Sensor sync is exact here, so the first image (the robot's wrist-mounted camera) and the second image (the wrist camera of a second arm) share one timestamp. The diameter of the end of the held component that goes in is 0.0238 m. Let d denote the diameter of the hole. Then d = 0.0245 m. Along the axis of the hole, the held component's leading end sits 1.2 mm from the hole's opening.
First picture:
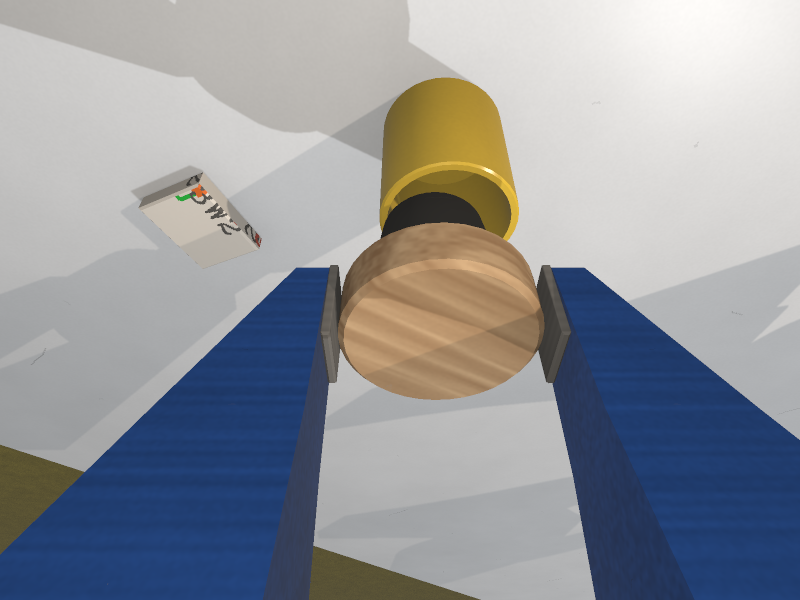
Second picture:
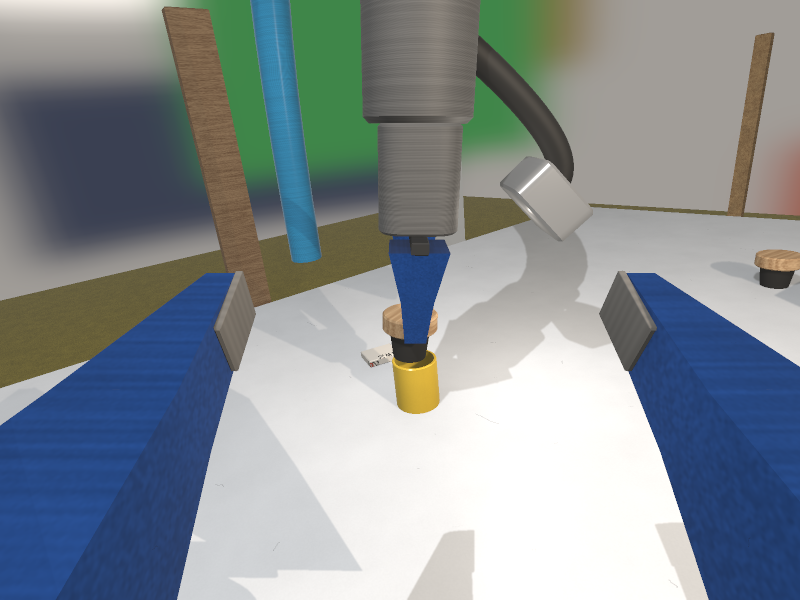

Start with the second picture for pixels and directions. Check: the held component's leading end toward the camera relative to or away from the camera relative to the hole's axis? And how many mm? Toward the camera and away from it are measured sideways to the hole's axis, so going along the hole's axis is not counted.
away, 3 mm

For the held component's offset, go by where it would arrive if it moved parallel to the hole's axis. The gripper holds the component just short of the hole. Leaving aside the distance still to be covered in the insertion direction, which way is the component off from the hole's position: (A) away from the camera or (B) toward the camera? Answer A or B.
A

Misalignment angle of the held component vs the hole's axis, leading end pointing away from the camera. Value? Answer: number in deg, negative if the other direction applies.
1

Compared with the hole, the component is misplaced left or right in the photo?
Left

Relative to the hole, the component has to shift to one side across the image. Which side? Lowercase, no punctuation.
right

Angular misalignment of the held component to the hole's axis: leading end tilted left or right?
left
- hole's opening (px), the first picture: (448, 221)
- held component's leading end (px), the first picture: (432, 235)
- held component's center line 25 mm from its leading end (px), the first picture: (439, 326)
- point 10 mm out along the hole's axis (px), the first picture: (451, 257)
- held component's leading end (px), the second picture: (409, 354)
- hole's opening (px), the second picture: (414, 358)
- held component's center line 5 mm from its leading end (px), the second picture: (409, 347)
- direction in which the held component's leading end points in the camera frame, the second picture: [0.00, 0.93, 0.36]
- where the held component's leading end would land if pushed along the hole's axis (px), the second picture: (409, 356)
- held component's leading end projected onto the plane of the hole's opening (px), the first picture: (432, 231)

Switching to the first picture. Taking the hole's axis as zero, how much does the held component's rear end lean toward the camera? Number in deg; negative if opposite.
6
